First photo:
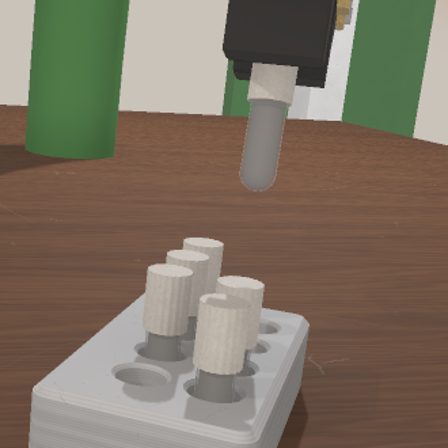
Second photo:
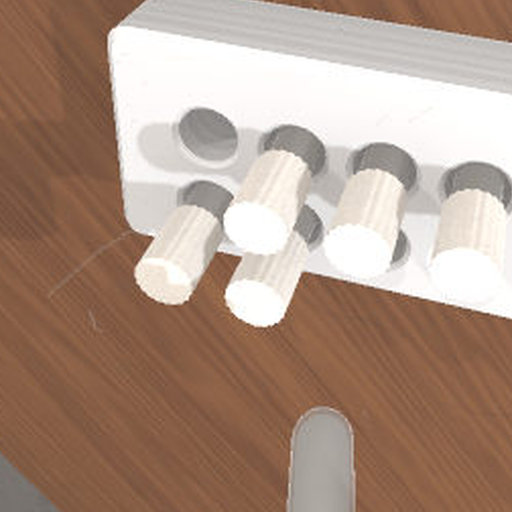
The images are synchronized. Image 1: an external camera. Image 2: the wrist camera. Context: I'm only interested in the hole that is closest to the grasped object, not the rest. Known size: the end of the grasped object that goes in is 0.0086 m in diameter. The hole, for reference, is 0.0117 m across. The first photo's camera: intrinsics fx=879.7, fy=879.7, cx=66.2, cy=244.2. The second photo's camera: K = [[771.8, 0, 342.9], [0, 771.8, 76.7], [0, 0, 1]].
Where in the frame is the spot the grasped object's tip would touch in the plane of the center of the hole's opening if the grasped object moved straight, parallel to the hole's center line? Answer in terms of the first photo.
(235, 341)
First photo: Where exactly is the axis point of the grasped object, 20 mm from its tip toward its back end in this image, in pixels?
(268, 109)
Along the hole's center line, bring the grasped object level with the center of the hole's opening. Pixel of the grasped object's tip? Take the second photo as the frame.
(378, 236)
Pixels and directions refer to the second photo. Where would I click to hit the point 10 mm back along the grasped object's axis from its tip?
(321, 480)
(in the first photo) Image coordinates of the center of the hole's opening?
(243, 343)
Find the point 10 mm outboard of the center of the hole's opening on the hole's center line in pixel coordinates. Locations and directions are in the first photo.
(248, 306)
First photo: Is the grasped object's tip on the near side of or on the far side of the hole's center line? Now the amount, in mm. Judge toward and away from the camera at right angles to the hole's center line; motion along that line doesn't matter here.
1 mm to the far side
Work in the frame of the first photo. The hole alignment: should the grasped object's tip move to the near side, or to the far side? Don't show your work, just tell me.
near side
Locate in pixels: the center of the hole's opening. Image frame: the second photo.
(375, 244)
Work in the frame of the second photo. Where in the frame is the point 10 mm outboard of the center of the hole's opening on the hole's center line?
(363, 282)
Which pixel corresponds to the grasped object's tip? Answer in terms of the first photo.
(255, 191)
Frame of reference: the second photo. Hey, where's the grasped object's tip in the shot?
(323, 413)
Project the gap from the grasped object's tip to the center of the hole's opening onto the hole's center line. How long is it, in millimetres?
39 mm
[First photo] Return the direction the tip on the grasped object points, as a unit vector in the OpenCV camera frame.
[-0.16, 0.99, 0.02]
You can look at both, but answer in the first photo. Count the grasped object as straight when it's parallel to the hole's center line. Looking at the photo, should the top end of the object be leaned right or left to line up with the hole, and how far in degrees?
Left, 1.8°
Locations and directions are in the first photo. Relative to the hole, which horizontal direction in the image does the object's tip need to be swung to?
Right
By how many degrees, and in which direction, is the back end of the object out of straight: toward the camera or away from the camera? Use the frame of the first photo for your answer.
13.8°, away from the camera
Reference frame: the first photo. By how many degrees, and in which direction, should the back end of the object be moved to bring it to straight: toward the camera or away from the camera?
13.8°, toward the camera
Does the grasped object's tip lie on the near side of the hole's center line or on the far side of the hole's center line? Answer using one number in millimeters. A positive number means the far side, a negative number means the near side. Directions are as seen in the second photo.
-2
